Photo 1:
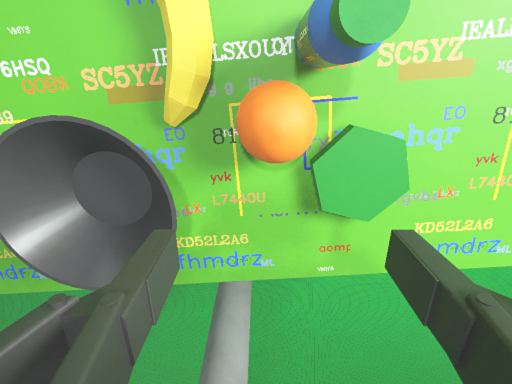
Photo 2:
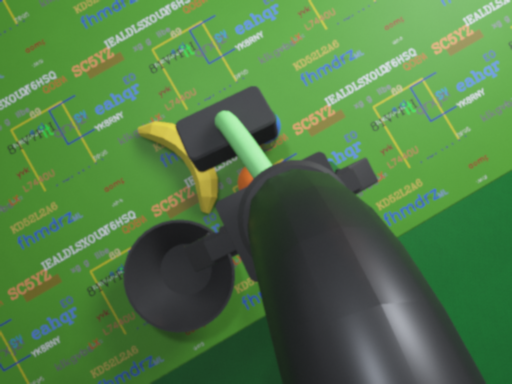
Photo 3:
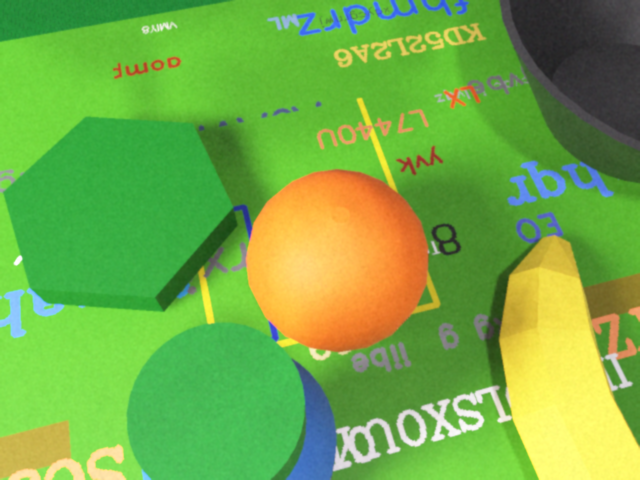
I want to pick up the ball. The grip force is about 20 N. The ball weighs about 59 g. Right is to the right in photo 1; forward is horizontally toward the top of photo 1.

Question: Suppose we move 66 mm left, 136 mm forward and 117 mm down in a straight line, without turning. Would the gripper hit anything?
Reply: Yes
